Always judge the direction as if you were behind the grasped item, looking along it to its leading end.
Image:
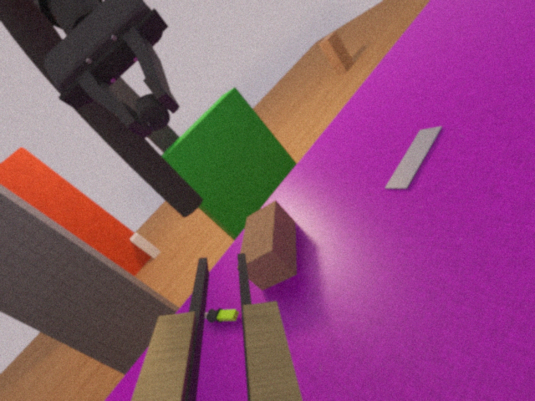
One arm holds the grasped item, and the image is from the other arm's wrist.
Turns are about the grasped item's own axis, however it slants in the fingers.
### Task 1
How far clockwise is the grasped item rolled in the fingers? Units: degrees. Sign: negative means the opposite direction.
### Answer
-18.9
